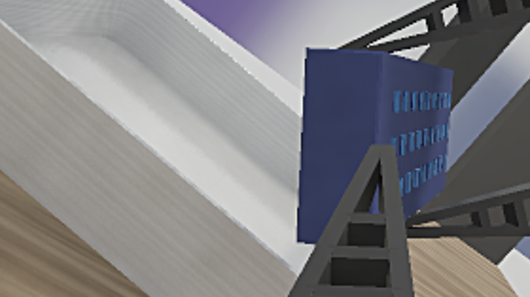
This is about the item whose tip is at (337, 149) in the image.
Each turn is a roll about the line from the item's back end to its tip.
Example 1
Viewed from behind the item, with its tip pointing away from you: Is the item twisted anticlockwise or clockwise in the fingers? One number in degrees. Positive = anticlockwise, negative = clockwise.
17.0

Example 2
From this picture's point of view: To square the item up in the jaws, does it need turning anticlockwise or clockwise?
anticlockwise

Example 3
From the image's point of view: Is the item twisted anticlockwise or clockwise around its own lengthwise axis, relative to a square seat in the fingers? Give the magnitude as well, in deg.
17.0° clockwise

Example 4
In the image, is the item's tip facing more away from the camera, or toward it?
toward
